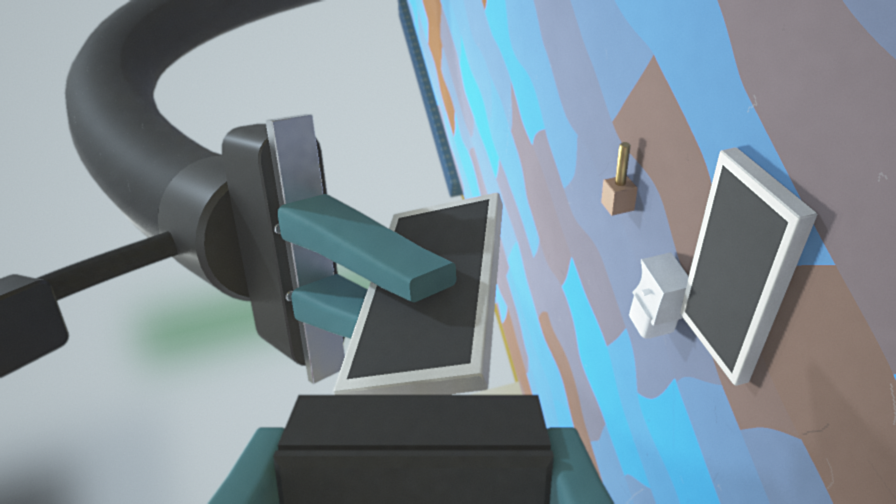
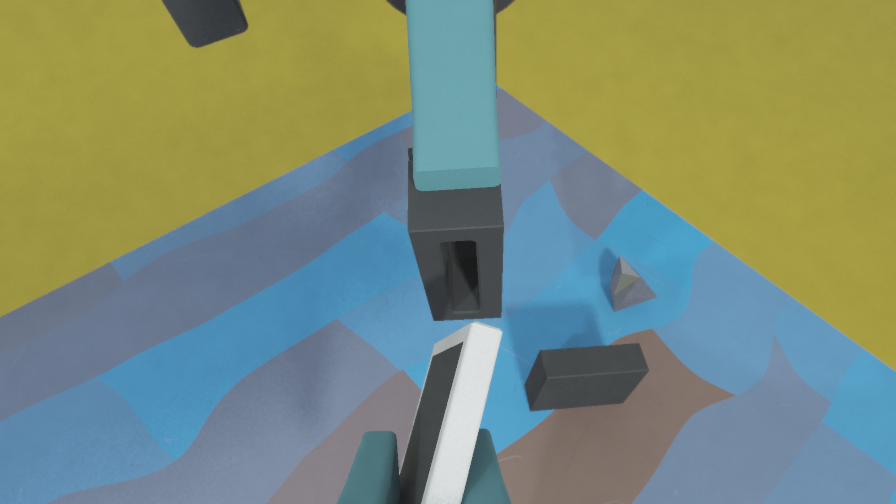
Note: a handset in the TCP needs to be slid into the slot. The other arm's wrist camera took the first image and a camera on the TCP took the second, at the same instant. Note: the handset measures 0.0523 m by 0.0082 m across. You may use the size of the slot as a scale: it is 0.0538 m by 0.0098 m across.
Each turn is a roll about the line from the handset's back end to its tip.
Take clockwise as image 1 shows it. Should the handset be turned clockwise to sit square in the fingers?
Yes
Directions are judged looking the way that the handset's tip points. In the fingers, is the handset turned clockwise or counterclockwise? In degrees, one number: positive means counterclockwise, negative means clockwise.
-13
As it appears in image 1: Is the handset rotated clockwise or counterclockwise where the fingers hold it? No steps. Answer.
Counterclockwise
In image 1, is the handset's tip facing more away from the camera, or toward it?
Toward
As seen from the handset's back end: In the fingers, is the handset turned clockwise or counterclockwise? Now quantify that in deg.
Clockwise, 13°
